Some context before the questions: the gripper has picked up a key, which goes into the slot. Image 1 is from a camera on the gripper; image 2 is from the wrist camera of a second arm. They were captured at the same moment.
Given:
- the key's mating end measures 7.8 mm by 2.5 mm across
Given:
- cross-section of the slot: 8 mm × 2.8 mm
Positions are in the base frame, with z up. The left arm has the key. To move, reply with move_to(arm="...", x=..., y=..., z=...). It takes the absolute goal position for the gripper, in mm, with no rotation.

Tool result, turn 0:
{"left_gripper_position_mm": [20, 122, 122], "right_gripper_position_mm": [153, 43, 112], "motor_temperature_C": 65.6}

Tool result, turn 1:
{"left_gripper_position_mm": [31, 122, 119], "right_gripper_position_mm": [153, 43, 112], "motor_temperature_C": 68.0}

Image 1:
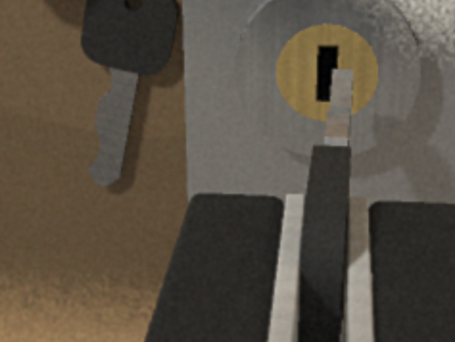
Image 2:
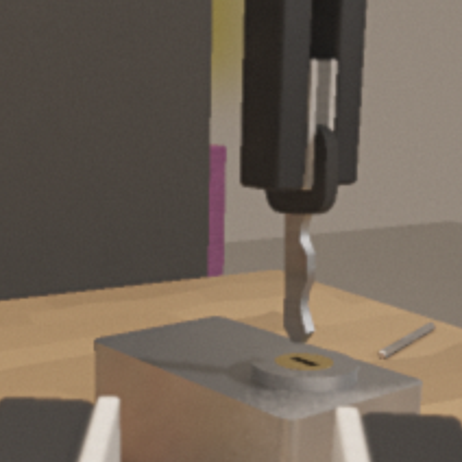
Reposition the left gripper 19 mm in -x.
move_to(arm="left", x=12, y=122, z=119)
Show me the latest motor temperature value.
68.0 C
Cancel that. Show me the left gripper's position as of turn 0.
[20, 122, 122]
